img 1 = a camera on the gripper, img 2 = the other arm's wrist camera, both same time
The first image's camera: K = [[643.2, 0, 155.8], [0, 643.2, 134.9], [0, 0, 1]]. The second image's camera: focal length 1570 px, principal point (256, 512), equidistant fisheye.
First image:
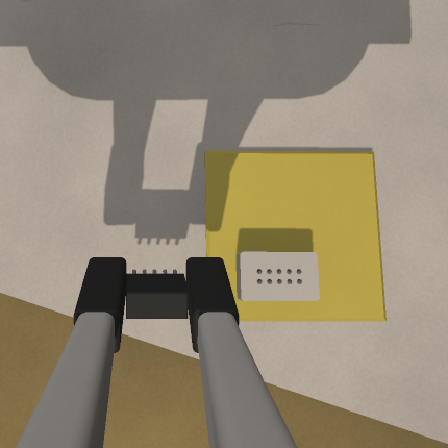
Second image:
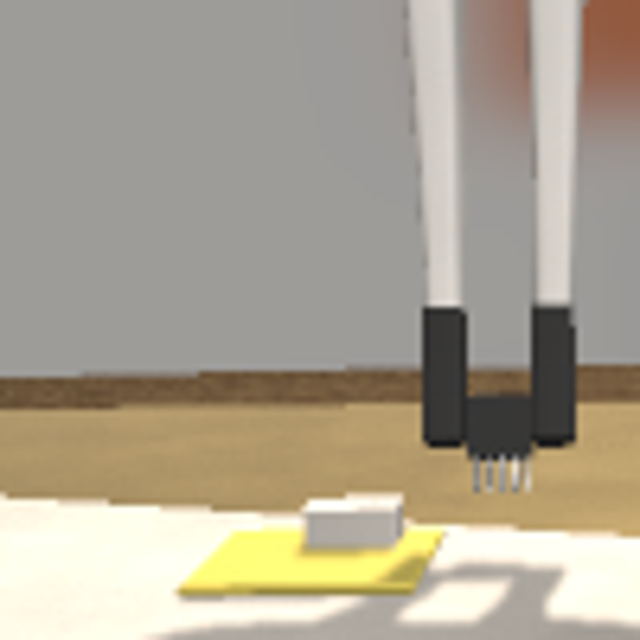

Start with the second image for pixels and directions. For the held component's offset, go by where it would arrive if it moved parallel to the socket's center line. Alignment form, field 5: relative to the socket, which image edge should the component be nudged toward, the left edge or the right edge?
Left edge

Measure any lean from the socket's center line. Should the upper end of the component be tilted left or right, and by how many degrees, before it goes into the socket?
Left, 1.8 degrees

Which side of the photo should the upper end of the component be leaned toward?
The left.

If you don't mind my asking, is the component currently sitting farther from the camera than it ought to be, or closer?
closer

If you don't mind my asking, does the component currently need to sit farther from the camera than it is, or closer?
farther

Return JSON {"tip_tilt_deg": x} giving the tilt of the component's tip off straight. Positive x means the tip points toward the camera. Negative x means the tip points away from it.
{"tip_tilt_deg": 19.1}
